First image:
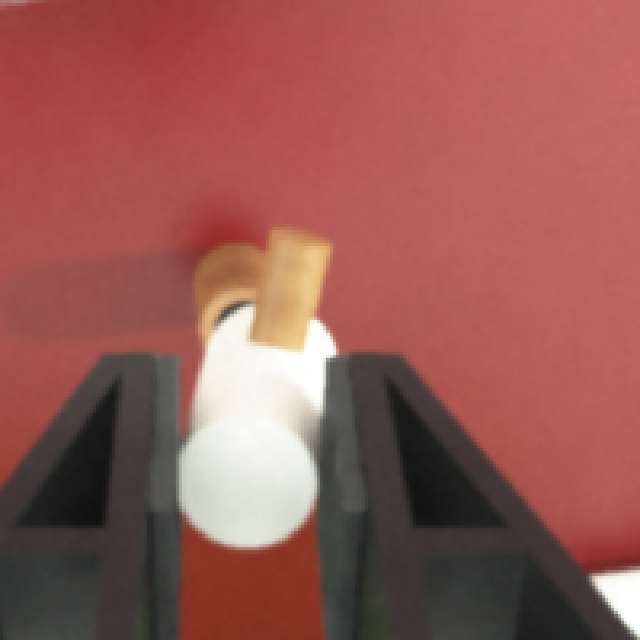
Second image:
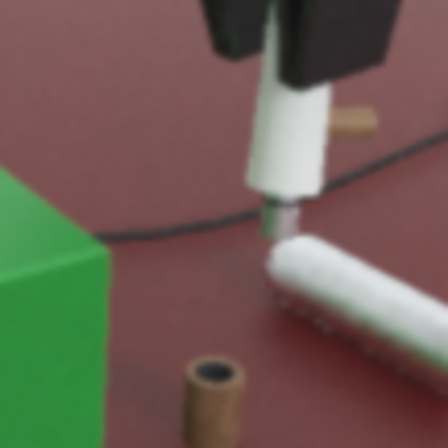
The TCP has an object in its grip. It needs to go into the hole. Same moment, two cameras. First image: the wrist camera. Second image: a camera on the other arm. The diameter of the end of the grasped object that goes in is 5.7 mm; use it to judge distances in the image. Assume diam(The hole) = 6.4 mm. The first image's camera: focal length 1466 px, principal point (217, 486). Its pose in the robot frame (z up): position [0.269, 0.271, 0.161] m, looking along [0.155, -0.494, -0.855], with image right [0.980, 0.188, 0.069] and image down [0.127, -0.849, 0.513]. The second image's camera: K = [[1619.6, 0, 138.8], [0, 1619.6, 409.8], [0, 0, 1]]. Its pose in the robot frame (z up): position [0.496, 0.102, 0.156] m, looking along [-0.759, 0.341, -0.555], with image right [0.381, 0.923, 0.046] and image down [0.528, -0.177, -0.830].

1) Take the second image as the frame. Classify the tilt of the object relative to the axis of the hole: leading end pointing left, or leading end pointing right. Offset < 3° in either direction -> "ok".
ok
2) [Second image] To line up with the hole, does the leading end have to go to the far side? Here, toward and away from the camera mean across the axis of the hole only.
No
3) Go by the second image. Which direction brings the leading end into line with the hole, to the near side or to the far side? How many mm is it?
Near side, 5.2 mm
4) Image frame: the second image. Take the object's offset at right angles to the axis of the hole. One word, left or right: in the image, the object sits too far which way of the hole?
right
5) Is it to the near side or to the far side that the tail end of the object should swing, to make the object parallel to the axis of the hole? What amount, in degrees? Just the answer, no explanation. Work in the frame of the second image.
Near side, 13°
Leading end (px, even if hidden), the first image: (276, 341)
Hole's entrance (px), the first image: (244, 328)
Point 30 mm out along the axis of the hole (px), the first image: (271, 463)
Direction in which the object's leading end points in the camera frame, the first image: [0.10, -0.37, 0.92]
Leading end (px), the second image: (277, 236)
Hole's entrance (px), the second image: (215, 372)
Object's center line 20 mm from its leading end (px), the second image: (292, 112)
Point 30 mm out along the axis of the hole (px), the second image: (229, 208)
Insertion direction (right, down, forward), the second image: [-0.05, 0.83, 0.56]
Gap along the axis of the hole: 23.2 mm
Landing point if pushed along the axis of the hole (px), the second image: (264, 360)
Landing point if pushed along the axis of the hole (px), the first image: (253, 248)
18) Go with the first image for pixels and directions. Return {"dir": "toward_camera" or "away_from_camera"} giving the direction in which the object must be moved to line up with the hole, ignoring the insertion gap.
{"dir": "away_from_camera"}
